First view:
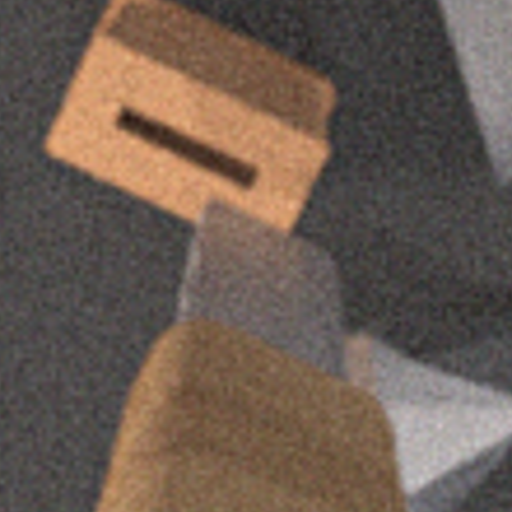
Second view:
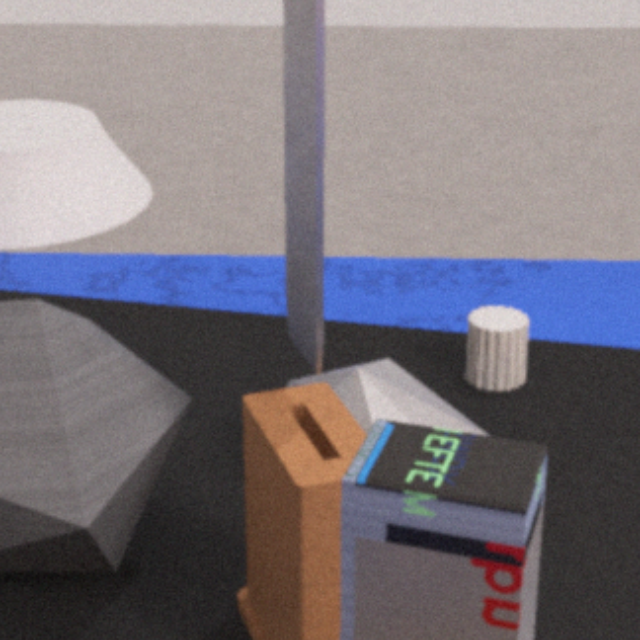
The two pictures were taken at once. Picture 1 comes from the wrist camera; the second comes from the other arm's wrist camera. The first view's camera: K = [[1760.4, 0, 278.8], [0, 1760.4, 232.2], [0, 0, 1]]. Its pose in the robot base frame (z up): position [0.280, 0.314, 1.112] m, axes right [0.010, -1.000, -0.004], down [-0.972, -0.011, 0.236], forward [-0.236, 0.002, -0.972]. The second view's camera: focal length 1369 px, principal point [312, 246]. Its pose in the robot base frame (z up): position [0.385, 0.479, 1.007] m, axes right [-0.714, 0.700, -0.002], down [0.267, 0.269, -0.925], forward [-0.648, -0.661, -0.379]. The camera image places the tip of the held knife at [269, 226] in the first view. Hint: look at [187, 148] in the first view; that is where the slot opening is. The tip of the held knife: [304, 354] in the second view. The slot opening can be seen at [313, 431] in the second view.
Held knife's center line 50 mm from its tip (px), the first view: [264, 342]
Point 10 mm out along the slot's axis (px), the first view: [182, 163]
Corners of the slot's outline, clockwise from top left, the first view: [123, 103], [261, 169], [250, 192], [112, 126]
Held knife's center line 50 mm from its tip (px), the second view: [303, 92]
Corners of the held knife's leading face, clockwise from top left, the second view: [288, 335], [292, 335], [321, 374], [317, 375]
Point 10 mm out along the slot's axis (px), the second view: [313, 381]
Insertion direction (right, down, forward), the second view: [0.00, 0.93, 0.38]
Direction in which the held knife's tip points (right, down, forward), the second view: [0.00, 0.93, 0.38]
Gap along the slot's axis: 0.83 cm
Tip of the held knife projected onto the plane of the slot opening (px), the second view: [304, 394]
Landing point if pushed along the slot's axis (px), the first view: [269, 211]
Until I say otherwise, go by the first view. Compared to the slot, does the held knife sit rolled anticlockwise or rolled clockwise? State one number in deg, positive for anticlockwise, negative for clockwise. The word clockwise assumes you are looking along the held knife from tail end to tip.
-0.7
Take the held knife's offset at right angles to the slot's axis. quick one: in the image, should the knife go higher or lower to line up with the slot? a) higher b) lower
a
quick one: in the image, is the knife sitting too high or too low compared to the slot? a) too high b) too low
b
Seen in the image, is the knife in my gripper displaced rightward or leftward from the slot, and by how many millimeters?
Rightward, 10.8 mm
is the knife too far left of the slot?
no
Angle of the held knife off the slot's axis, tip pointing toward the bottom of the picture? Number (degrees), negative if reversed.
0.0
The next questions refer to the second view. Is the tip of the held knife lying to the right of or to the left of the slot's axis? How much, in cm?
Left, 0.16 cm
